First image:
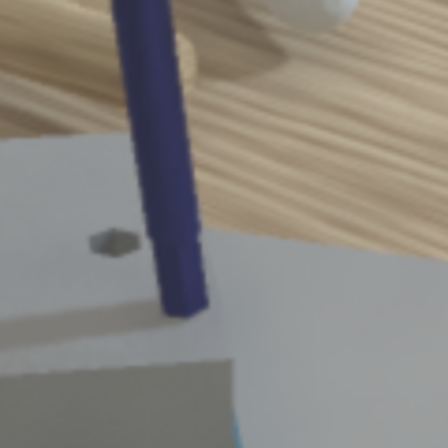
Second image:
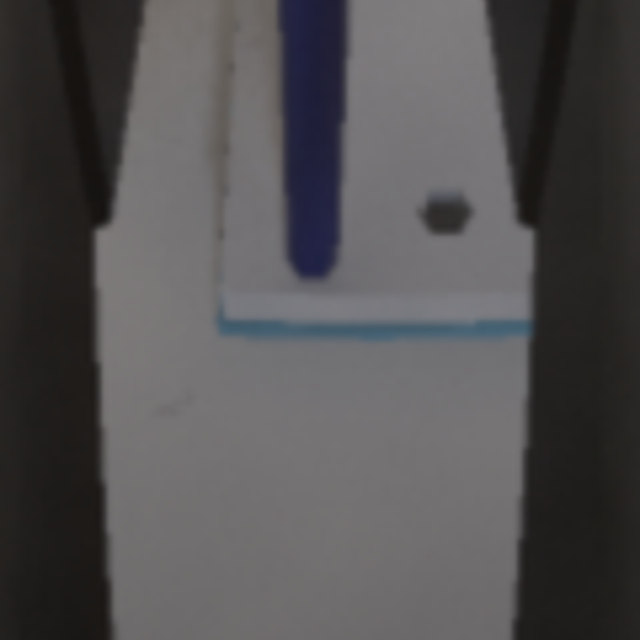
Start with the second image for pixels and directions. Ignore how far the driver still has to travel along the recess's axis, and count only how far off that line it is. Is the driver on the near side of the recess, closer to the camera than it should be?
Yes
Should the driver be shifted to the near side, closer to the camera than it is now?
No
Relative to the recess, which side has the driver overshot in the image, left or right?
Left
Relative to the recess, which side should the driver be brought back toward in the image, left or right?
Right
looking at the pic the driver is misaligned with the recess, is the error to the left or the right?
to the left
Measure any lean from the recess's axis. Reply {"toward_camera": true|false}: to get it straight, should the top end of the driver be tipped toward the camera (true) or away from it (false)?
{"toward_camera": true}
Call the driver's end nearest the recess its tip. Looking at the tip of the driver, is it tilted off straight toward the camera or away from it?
Toward
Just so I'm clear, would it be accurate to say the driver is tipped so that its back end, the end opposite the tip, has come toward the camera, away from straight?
No
